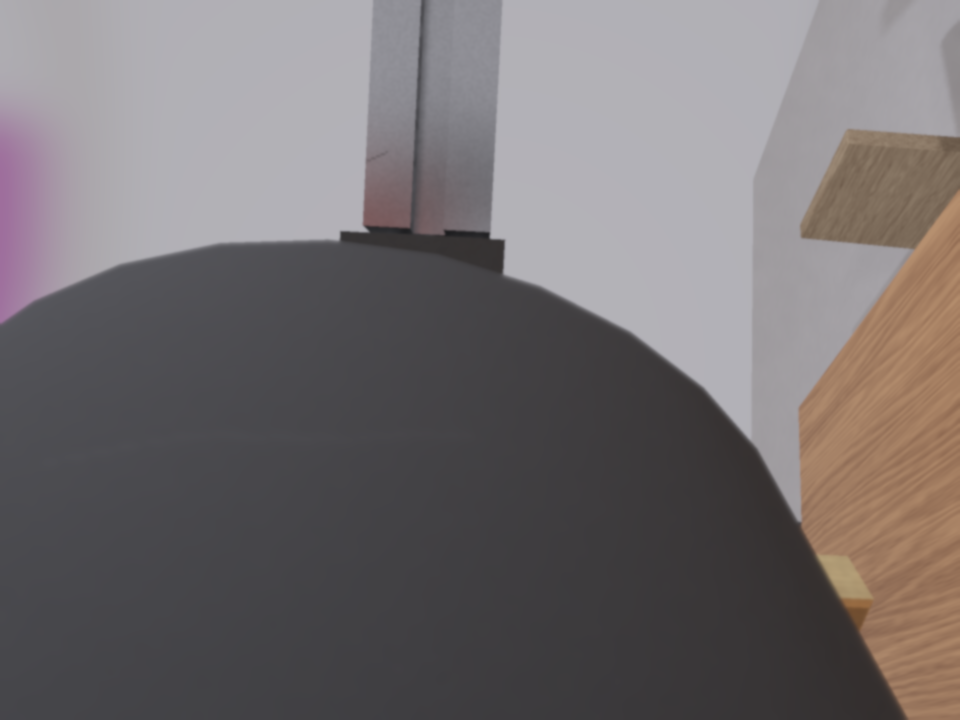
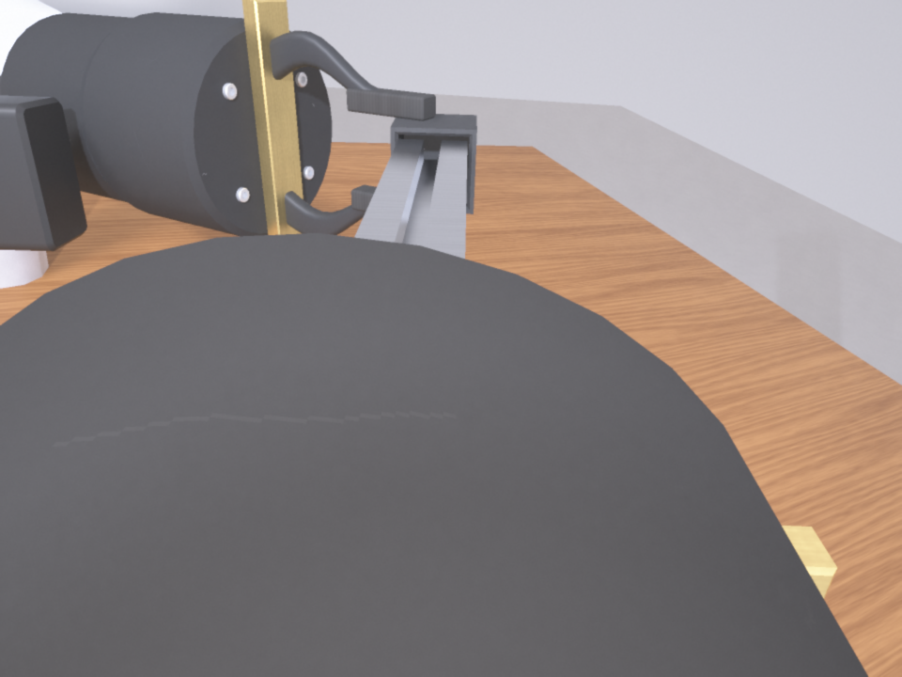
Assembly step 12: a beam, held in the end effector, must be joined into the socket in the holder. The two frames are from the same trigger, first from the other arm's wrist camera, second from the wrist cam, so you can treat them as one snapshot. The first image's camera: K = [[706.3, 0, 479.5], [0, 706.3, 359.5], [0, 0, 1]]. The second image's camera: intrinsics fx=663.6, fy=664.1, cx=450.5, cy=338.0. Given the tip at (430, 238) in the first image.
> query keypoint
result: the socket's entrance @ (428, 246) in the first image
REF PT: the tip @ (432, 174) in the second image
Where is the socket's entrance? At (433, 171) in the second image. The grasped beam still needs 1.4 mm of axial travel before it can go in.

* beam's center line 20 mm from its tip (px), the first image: (436, 119)
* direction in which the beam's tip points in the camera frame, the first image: [-0.05, 1.00, 0.03]
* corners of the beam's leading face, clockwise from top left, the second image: (398, 138), (467, 141), (464, 208), (399, 206)
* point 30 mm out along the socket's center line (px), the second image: (427, 201)
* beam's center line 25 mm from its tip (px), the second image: (427, 198)
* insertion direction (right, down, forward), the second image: [0.03, -0.48, 0.88]
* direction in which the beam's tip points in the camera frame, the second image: [0.03, -0.48, 0.88]
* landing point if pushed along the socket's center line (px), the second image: (432, 173)
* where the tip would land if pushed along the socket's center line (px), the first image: (430, 246)
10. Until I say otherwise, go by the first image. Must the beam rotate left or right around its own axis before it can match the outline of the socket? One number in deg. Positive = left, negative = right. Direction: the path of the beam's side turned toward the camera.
0
